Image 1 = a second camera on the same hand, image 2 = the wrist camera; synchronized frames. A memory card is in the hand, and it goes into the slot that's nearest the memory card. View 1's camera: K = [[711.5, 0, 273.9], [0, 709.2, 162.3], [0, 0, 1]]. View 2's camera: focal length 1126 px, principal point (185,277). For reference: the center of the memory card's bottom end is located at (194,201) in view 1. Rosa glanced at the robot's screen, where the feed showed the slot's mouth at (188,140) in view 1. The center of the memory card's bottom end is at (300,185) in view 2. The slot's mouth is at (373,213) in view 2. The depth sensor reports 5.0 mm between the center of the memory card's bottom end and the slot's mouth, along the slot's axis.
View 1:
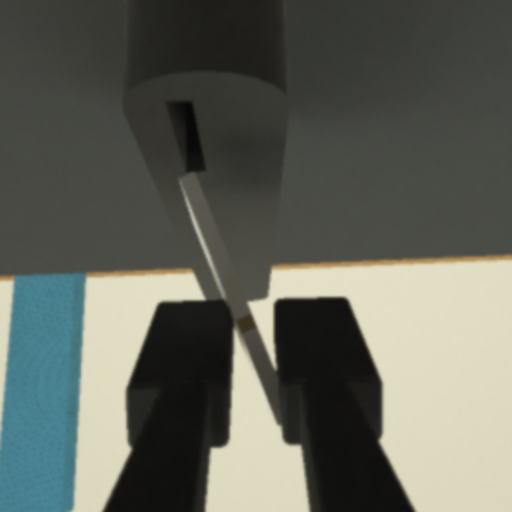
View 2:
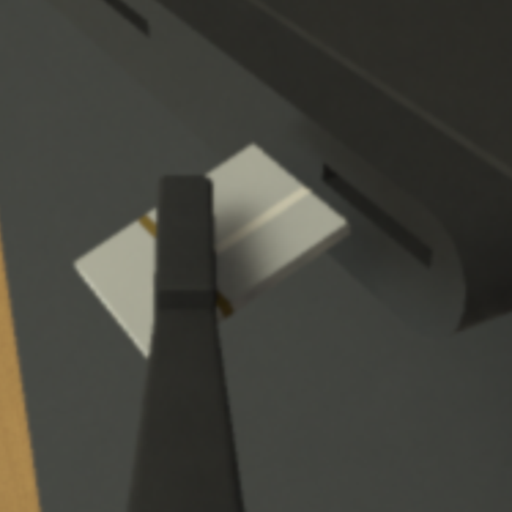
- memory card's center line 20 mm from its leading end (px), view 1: (247,334)
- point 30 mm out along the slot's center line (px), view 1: (186,382)
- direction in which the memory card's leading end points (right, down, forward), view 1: [-0.39, -0.87, 0.31]
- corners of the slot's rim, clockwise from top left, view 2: (323,162), (432,250), (429,269), (321,180)
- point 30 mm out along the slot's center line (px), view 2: (178,275)
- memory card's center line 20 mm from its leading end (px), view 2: (184,264)
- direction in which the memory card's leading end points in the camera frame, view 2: [0.82, -0.55, 0.15]
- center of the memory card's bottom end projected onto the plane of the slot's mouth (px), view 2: (329,176)
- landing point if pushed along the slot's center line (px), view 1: (194,167)

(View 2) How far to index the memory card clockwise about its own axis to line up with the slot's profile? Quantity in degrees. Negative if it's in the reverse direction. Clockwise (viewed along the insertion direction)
0.0

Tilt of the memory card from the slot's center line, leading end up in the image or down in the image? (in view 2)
up

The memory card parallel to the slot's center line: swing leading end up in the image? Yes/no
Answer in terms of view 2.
no

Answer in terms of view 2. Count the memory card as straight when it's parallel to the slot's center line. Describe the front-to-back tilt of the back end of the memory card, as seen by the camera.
Leaning away from the camera

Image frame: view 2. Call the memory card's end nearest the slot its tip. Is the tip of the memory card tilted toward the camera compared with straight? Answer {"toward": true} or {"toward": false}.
{"toward": true}

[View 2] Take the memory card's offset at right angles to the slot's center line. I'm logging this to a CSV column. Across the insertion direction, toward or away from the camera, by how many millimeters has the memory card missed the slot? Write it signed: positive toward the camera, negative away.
-8.3

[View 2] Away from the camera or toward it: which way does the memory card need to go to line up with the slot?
toward

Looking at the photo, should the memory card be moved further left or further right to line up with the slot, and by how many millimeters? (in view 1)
Further left, 0.8 mm

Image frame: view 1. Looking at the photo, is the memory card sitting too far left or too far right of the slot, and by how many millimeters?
Too far right, 0.8 mm
